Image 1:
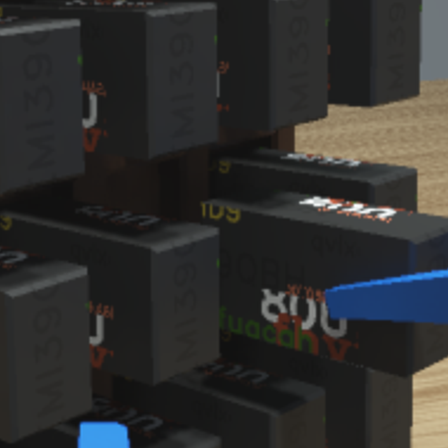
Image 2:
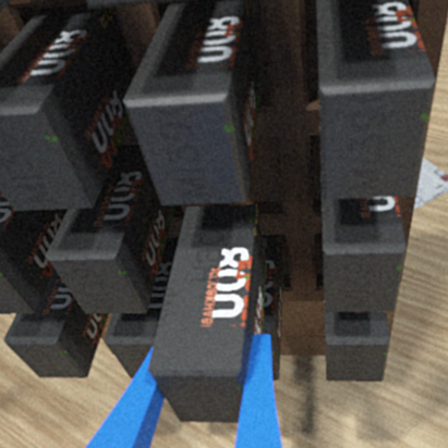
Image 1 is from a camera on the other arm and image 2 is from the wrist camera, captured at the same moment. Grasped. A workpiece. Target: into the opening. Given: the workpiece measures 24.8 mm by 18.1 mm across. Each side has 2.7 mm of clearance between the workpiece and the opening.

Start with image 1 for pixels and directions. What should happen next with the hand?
It's lined up and straight, so guide it straight in.

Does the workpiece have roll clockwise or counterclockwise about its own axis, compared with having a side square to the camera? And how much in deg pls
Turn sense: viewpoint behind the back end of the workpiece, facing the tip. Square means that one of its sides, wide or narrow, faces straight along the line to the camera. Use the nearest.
counterclockwise, 19°

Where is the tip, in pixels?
(227, 253)

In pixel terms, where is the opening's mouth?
(149, 234)

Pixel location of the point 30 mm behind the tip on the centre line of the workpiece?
(356, 281)

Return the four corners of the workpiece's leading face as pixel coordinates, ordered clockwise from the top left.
(200, 205), (251, 191), (252, 299), (201, 318)

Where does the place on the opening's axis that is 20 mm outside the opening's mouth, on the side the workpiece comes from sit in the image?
(222, 250)

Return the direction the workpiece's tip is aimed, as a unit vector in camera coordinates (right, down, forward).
[-0.66, -0.12, 0.74]

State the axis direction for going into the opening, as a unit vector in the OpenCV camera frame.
[-0.66, -0.12, 0.74]

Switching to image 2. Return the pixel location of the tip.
(229, 236)

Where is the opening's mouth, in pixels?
(240, 182)

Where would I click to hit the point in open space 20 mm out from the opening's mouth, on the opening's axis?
(233, 230)

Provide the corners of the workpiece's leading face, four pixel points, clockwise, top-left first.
(191, 206), (254, 204), (263, 262), (208, 263)

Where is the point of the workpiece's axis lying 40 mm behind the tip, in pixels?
(210, 371)

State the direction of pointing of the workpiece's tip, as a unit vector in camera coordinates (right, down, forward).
[0.06, -0.74, 0.67]

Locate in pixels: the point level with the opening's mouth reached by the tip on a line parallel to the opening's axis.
(237, 183)

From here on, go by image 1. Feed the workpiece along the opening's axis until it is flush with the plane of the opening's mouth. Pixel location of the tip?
(146, 236)
